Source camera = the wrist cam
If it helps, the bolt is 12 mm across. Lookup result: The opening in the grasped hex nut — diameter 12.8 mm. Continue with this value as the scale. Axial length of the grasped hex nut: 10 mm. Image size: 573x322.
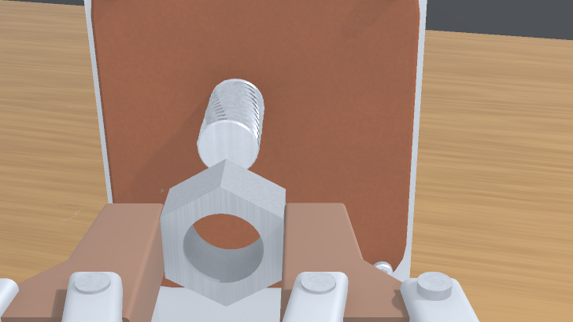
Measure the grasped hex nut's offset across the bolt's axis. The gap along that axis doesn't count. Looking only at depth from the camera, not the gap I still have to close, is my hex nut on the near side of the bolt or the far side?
It's on the far side.
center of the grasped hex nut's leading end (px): (229, 217)
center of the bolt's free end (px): (227, 148)
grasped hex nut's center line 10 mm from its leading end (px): (223, 248)
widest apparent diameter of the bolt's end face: 61 px
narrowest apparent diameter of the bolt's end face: 54 px
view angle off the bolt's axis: 26°
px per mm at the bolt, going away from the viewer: 4.8
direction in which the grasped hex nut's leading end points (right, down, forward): [0.02, -0.44, 0.90]
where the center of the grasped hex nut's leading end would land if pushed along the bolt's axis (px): (238, 162)
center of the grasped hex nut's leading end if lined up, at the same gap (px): (217, 201)
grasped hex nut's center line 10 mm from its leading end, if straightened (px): (223, 248)
